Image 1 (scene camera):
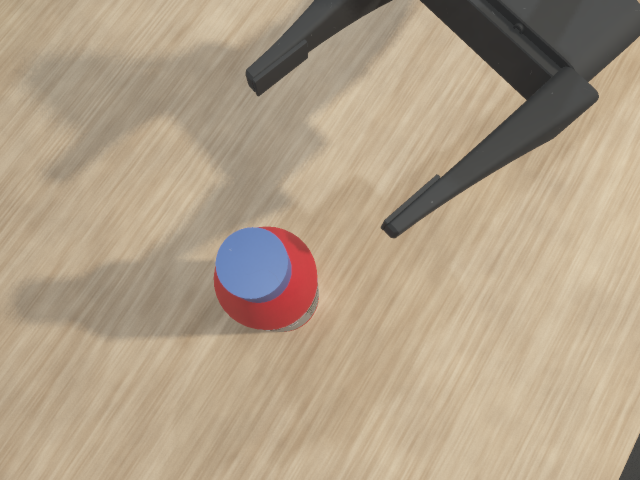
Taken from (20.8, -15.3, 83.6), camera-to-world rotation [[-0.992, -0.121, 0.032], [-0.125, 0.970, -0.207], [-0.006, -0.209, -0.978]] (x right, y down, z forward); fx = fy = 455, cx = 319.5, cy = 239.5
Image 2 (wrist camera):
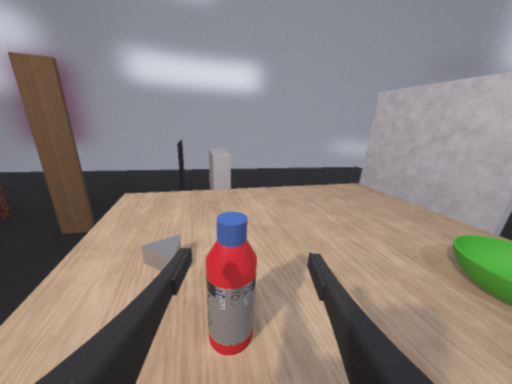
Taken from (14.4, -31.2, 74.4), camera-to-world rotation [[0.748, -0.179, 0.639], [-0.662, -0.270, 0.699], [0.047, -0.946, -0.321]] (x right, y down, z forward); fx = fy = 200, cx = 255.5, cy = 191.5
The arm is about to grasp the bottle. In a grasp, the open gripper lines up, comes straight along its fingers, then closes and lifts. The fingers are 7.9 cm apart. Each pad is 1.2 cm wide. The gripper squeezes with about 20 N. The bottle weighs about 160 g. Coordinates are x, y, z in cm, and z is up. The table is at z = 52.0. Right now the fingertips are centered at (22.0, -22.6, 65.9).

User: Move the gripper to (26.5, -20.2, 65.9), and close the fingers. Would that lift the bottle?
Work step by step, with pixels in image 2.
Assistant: Open fingertips: (227, 222) and (314, 226)
Their height above the table: 13.9 cm
Way in: a finger hits the bottle at (225, 224).
Answer: No

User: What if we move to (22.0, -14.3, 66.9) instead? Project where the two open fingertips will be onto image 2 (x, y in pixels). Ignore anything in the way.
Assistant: (153, 202) and (235, 206)

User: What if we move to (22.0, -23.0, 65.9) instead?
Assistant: (194, 257) and (312, 262)

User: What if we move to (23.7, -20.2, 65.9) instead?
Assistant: (198, 231) and (294, 236)

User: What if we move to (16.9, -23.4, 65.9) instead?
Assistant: (98, 302) and (260, 308)

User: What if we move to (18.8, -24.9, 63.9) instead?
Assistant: (155, 330) and (304, 335)

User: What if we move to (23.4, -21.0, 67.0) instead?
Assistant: (198, 224) and (302, 228)

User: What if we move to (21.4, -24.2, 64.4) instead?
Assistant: (195, 290) and (320, 295)

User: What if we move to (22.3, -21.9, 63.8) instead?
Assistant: (192, 271) and (298, 275)
